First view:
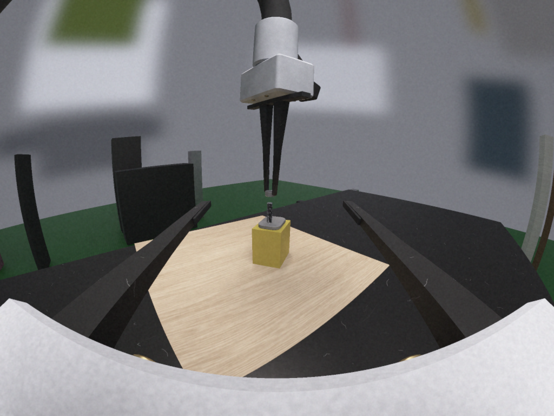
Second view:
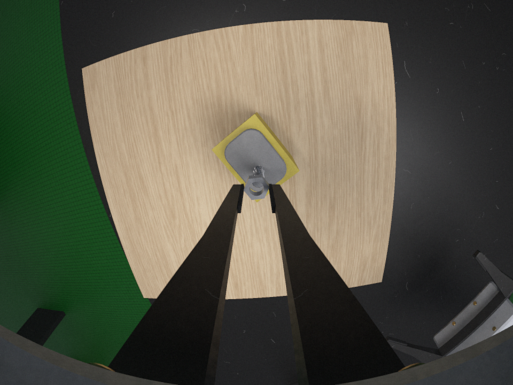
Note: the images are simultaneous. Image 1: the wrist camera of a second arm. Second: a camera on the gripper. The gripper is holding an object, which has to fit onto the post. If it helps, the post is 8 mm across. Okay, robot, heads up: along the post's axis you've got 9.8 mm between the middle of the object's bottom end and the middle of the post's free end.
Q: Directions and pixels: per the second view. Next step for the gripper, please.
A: Swing the object's back end 2 deg left, pivoting on its leading end. Shift the object 0.9 mm right and 1.1 mm away from the camera. Then push it straight on.
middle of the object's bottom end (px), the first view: [270, 195]
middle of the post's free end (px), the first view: [269, 202]
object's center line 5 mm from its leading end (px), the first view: [270, 192]
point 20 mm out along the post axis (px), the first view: [269, 188]
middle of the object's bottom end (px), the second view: [256, 185]
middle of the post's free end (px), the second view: [258, 182]
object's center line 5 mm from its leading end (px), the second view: [256, 187]
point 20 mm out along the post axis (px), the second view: [257, 192]
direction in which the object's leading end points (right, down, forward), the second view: [-0.01, -0.34, 0.94]
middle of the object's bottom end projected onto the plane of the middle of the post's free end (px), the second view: [256, 180]
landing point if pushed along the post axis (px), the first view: [270, 202]
